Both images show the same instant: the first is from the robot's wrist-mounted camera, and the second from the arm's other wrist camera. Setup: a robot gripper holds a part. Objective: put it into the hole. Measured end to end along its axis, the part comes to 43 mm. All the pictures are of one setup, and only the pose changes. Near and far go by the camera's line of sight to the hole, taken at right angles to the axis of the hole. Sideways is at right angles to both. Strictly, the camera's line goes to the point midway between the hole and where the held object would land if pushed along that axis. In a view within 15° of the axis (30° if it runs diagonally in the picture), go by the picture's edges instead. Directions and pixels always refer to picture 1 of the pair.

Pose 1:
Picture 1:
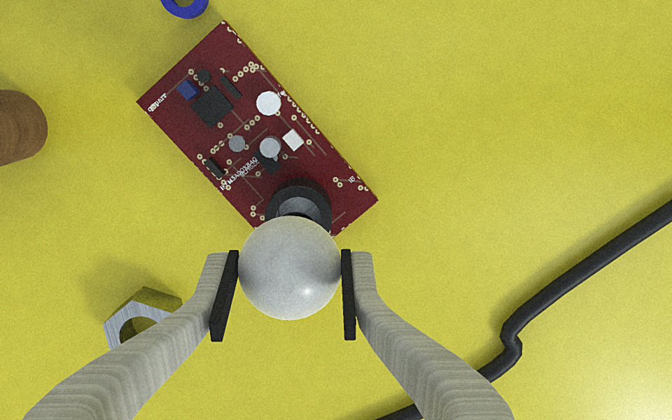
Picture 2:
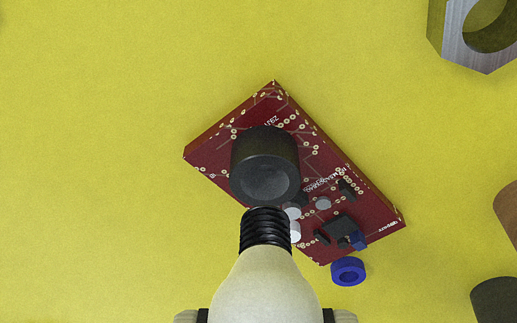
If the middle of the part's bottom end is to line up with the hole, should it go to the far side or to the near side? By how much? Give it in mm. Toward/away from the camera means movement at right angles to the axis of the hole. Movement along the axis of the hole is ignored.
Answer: Near side, 0.1 mm
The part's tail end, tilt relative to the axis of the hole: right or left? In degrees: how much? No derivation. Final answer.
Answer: 0 degrees

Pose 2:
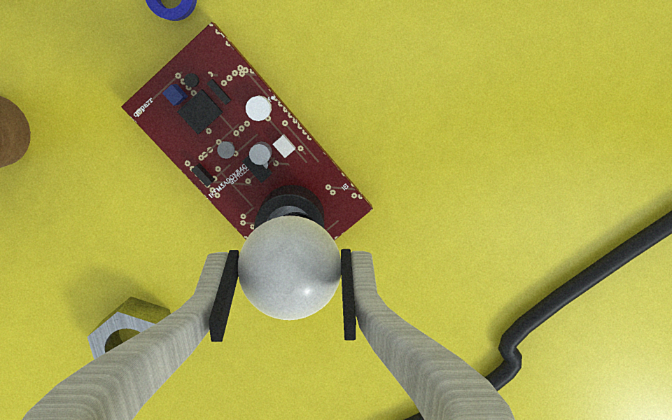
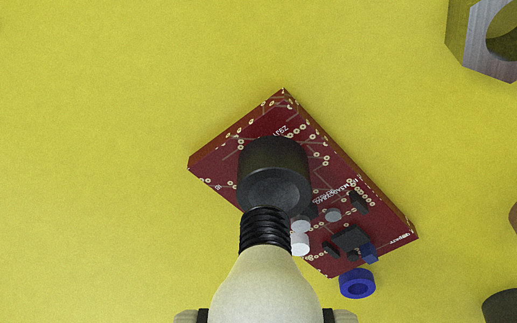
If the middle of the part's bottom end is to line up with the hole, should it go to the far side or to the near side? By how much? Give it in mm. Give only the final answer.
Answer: Far side, 1.6 mm
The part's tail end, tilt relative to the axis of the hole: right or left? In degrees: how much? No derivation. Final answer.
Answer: 0 degrees

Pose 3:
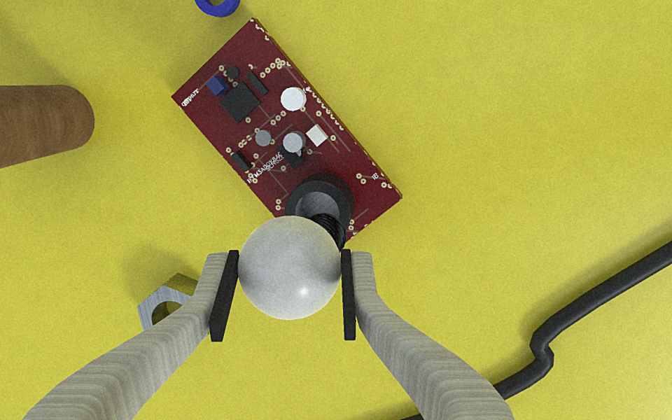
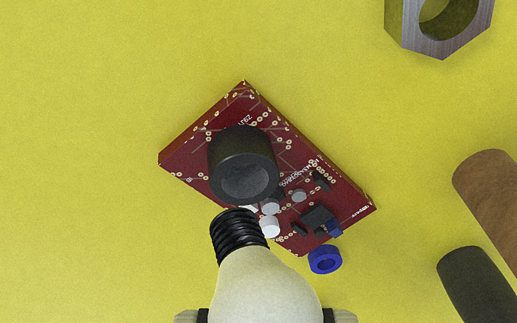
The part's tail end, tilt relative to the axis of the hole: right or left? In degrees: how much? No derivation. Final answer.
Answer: Left, 7 degrees

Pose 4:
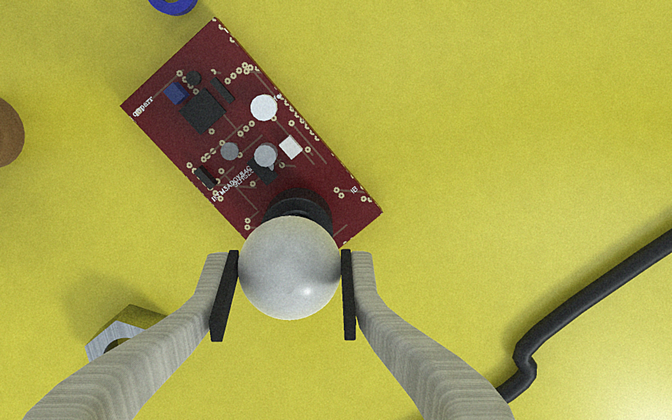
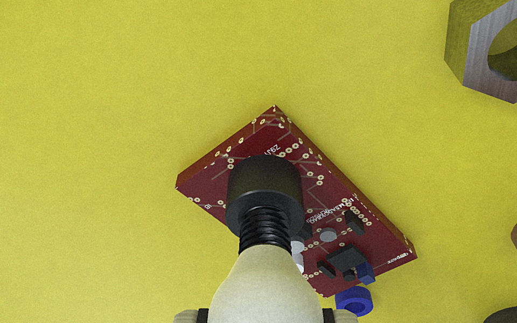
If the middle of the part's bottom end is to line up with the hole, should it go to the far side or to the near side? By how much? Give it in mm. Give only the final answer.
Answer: Far side, 0.3 mm
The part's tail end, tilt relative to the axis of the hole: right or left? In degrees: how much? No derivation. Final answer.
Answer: 0 degrees

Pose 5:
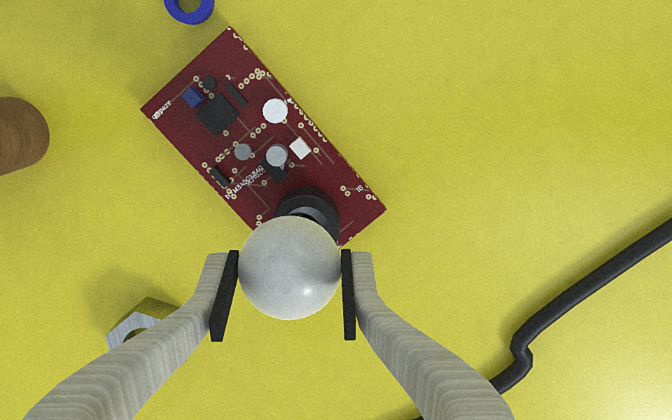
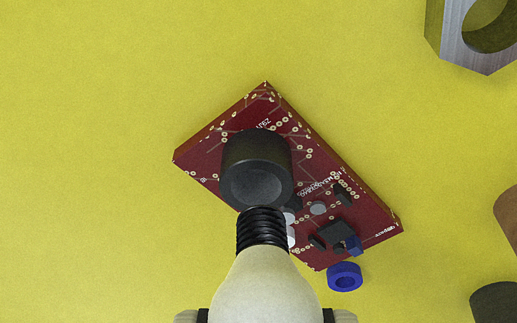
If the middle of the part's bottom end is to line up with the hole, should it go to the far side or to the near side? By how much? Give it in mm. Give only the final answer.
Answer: Far side, 1.6 mm
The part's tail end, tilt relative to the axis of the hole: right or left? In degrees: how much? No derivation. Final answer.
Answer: Left, 2 degrees

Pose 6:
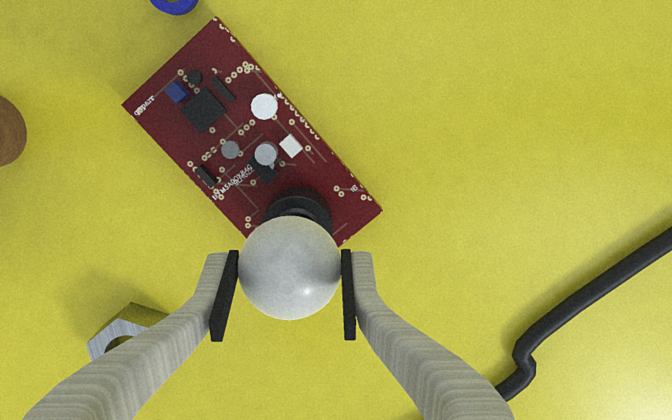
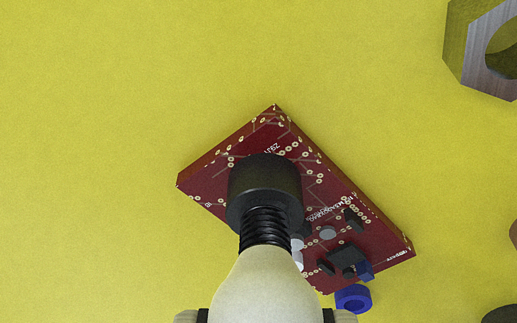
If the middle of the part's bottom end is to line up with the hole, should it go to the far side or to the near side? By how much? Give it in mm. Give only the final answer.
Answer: 0.0 mm
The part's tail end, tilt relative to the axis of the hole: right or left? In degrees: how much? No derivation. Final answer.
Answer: 0 degrees
